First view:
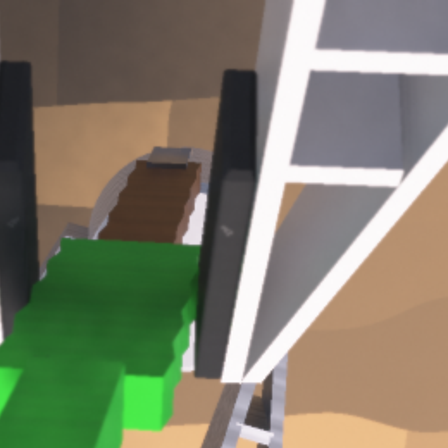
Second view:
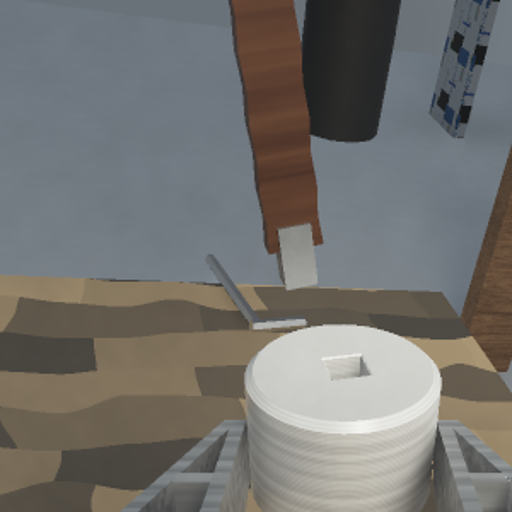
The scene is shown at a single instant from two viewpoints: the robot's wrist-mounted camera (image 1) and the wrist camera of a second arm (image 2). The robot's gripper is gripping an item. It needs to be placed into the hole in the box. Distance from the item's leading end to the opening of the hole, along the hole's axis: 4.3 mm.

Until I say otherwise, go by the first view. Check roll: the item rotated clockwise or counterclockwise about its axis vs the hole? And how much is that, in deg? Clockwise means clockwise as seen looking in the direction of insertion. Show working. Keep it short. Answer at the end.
Across its tip, its midline runs from (153, 165) to (191, 166)
Matched to the hole, that would run from (153, 164) to (191, 167)
So it's rolled about 1° counterclockwise
Answer: 1 degree counterclockwise

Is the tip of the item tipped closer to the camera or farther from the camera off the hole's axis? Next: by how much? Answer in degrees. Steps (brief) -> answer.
If it were straight, the item would be seen about 15° from end-on
It's seen about 13° from end-on
Its back end leans 15 - 13 = 2° closer to the camera, so its tip points farther from the camera
Answer: 2 degrees farther

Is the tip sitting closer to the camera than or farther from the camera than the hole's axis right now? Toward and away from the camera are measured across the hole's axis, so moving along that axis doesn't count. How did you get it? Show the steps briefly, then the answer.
The first view: tip at (172, 166), hole at (187, 279)
The second view: tip at (298, 281), hole at (346, 366)
Let g be the gap along the axis, d the offset away from the first view's camera, and s the offset to the right in the first view
s ≈ -0.7 mm
In the first view it looks -11.8 mm out along the axis: 0.32 g + 0.95 d + 0.01 s = -11.8
In the second view it looks 10.3 mm out along the axis: 0.85 g - 0.48 d + 0.21 s = 10.3
Solving: g = 4.4 mm, d = -13.9 mm
Answer: Closer

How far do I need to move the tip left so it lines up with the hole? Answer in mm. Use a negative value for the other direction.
-0.7

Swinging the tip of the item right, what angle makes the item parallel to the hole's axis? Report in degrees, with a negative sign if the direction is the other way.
-6

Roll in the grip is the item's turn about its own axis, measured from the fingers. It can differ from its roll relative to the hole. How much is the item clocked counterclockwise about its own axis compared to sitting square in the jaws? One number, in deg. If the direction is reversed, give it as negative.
+1
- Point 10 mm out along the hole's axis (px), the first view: (190, 309)
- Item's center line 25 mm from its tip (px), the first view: (147, 225)
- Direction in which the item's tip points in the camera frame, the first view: [0.15, -0.42, 0.89]
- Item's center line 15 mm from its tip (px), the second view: (282, 160)
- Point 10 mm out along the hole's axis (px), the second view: (349, 286)
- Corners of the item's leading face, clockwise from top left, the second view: (279, 278), (310, 272), (318, 284), (286, 291)
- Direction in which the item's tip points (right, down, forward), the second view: [0.09, 0.82, 0.56]
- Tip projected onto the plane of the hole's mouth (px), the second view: (299, 312)
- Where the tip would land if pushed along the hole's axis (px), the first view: (171, 155)
